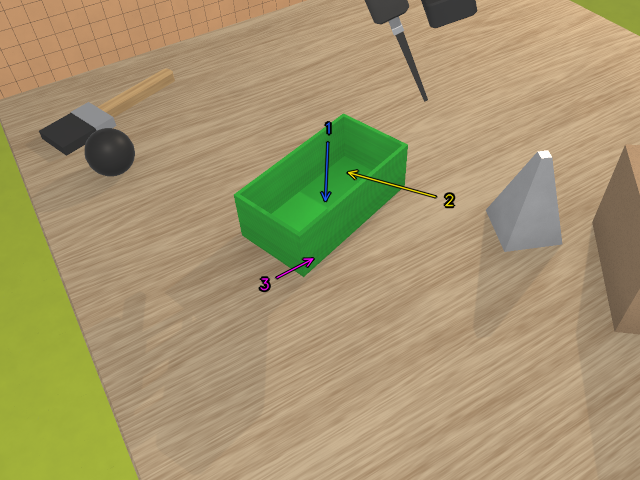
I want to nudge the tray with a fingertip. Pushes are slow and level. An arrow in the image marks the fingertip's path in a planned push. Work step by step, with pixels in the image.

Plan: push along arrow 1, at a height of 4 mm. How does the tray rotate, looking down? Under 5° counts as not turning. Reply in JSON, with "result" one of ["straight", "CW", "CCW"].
Center of mass: (325, 194)
Path: (327, 142) to (325, 200)
The line of the push goes through the center of mass.
The fingertip meets that side 51° from head-on, so it slides along it, and the force ends up left of the center of mass.
That turns it clockwise.
Answer: {"result": "CW"}
